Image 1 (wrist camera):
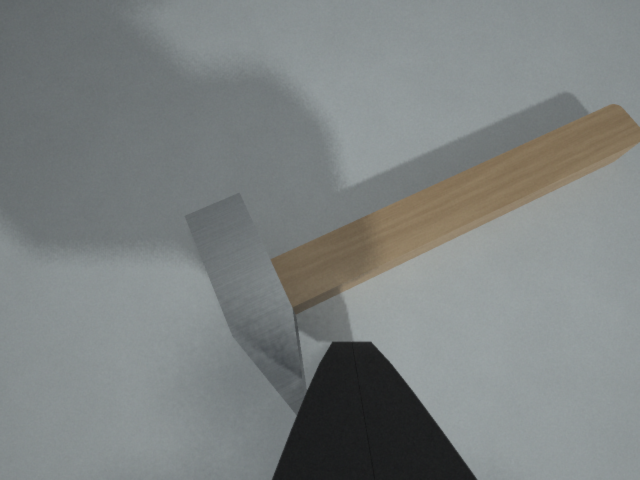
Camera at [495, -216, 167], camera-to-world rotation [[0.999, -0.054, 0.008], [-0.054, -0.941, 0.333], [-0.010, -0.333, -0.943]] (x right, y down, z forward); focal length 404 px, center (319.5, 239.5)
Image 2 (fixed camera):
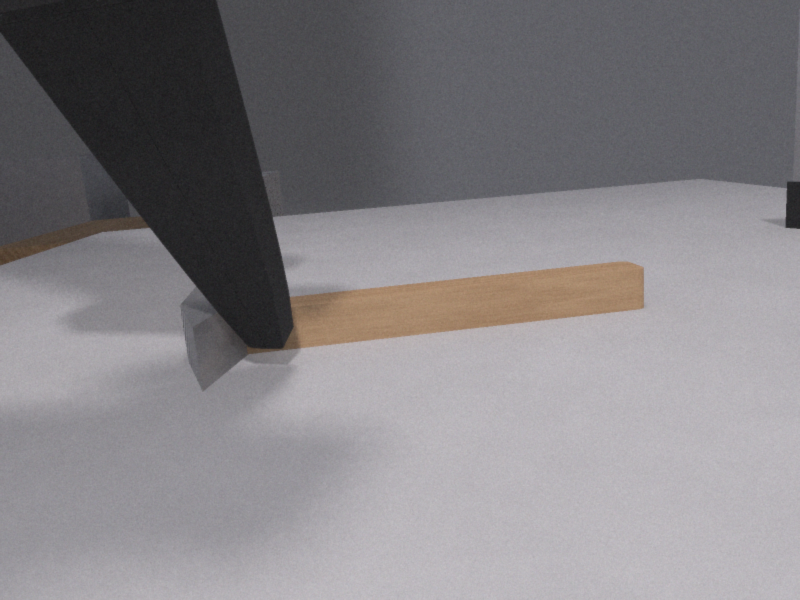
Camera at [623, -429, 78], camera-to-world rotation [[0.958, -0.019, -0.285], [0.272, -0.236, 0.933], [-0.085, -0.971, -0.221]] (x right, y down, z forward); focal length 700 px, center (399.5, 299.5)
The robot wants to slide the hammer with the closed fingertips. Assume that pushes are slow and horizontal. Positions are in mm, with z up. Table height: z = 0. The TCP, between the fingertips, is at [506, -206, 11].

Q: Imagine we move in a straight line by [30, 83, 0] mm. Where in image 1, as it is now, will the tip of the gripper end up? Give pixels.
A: [403, 155]

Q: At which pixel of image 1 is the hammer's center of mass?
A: [277, 281]

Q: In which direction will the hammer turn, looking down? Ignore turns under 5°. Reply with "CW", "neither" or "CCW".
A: CCW
